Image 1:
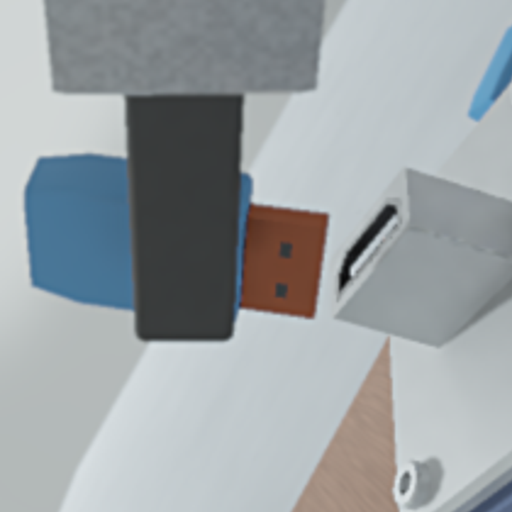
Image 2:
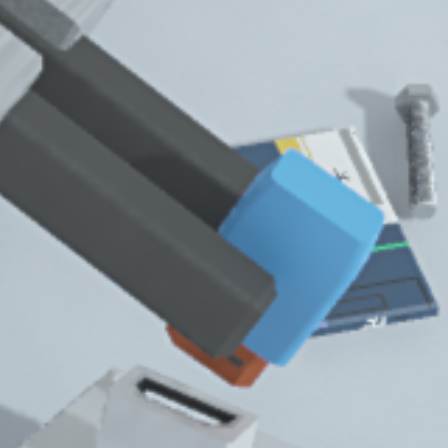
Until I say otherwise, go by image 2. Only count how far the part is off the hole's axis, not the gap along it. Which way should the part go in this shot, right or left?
It should go left.
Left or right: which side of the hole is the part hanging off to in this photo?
right
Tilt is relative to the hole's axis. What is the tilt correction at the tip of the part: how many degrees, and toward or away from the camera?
15° toward the camera
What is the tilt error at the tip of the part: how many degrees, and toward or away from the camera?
15° away from the camera
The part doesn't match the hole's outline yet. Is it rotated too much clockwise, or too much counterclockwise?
It's rotated too much counterclockwise.
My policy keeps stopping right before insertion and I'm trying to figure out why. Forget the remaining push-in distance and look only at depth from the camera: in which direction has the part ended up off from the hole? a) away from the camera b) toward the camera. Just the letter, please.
a
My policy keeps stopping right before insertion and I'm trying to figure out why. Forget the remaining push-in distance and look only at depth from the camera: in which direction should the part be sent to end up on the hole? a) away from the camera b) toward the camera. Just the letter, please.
b
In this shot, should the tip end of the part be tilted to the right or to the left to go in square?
It should be tilted to the right.
